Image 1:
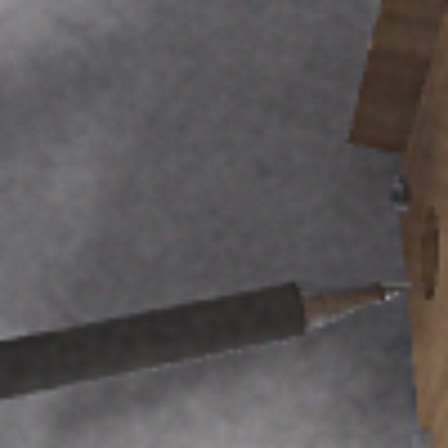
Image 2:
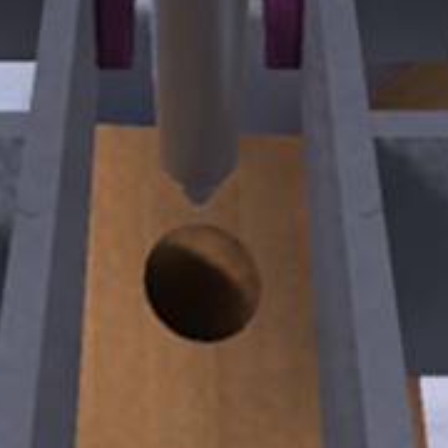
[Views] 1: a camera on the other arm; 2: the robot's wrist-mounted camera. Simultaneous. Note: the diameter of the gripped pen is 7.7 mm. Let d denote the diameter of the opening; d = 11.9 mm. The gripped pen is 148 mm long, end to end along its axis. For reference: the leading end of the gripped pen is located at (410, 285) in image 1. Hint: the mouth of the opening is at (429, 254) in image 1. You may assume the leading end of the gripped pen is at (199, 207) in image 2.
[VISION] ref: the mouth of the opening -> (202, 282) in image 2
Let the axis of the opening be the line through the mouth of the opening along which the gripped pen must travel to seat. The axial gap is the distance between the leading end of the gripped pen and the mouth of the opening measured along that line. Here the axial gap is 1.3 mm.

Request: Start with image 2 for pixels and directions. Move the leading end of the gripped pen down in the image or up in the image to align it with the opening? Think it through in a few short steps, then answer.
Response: Leading end at (199, 207), opening at (202, 282)
Gap along the axis ≈ 1.3 mm
Pushed straight in, it lands at (196, 212)
Its miss has a component of 69.3 px up in the image
Scale that way ≈ 9.77 px/mm
Offset = 69.3 / 9.77 = 7.1 mm
Answer: Down
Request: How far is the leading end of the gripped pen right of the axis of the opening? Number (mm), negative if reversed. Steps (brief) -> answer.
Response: Leading end at (199, 207), opening at (202, 282)
Gap along the axis ≈ 1.3 mm
Pushed straight in, it lands at (196, 212)
Its miss has a component of 6.3 px left
Scale that way ≈ 9.8 px/mm
Offset = 6.3 / 9.8 = 0.6 mm
Answer: -0.6
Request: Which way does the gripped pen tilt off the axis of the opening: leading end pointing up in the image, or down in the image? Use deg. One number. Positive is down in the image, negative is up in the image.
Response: -1
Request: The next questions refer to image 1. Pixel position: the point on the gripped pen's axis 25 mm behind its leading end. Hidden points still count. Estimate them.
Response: (228, 323)
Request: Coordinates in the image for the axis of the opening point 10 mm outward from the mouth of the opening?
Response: (351, 255)
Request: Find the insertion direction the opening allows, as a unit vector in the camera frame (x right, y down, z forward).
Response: [1.00, -0.01, -0.03]
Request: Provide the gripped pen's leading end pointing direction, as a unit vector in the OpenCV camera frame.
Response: [0.98, -0.21, 0.07]
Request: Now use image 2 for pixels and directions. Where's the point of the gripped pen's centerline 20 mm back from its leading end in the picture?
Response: (199, 129)
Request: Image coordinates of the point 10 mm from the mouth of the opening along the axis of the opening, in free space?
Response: (226, 247)
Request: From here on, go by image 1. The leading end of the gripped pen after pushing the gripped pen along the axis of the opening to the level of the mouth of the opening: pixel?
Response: (420, 285)
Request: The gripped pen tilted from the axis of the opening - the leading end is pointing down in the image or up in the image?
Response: Up
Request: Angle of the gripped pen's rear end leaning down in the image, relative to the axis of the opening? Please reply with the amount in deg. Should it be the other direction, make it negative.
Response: 11
